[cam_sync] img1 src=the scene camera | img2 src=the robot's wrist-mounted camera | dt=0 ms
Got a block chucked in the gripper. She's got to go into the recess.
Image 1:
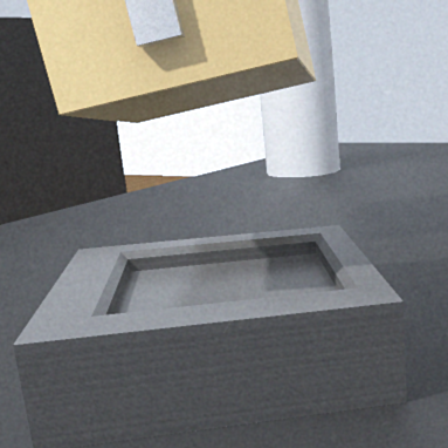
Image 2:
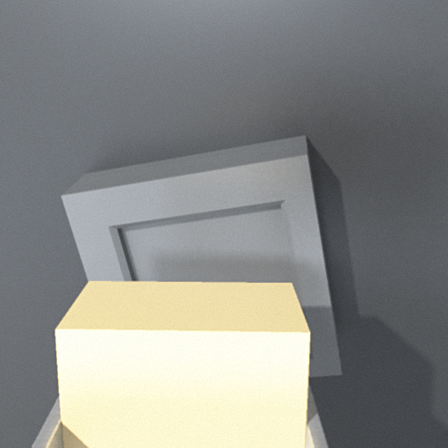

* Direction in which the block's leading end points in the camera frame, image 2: [0.05, -0.21, 0.98]
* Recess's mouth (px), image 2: [212, 293]
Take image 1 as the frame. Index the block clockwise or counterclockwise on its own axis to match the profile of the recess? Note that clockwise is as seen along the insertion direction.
Counterclockwise
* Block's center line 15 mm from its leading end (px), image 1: [189, 35]
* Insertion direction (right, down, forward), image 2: [0.16, -0.37, 0.91]
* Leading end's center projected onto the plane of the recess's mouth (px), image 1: [223, 267]
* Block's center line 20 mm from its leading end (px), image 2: [186, 415]
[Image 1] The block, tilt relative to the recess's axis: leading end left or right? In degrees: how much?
8 deg right
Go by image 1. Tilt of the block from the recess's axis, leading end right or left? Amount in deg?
8 deg right
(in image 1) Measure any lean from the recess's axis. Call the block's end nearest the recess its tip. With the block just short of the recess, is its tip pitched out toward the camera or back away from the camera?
Out toward the camera
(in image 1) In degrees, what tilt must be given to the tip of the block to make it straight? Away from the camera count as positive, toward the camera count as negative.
+9°
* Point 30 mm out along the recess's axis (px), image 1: [213, 155]
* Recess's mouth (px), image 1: [225, 267]
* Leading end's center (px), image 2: [190, 374]
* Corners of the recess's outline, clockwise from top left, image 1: [126, 252], [314, 234], [348, 286], [101, 312]
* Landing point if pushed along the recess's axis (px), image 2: [212, 292]
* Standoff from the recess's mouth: 44.8 mm
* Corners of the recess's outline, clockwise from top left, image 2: [115, 230], [280, 206], [307, 354], [155, 367]
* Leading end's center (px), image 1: [205, 96]
